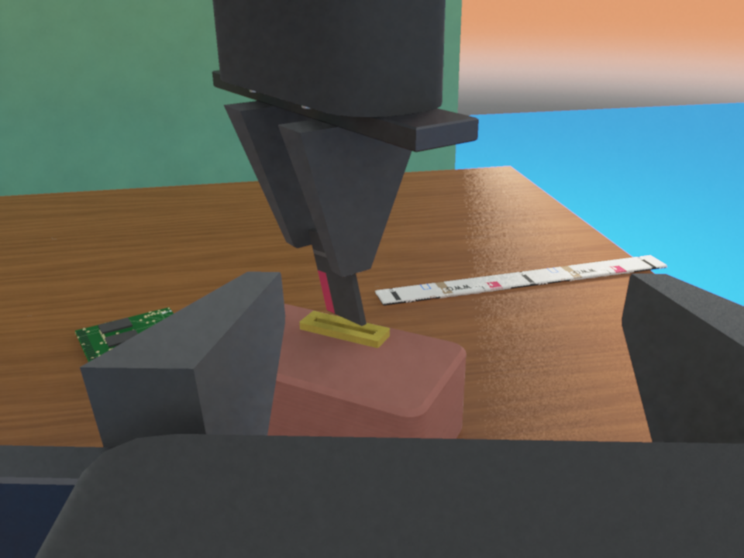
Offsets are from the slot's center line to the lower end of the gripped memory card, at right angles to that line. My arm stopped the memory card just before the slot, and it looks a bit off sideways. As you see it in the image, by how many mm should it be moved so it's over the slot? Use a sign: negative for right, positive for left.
+0.8 mm
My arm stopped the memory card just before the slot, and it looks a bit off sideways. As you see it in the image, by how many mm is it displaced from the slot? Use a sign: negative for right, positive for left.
-0.8 mm
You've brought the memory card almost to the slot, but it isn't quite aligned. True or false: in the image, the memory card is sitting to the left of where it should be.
False
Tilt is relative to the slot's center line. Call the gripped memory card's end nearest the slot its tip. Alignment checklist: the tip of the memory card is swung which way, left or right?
right
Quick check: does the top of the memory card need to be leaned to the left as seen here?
No.
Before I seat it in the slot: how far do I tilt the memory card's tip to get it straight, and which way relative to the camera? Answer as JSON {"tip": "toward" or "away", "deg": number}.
{"tip": "away", "deg": 5}
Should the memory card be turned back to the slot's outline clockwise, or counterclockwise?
counterclockwise
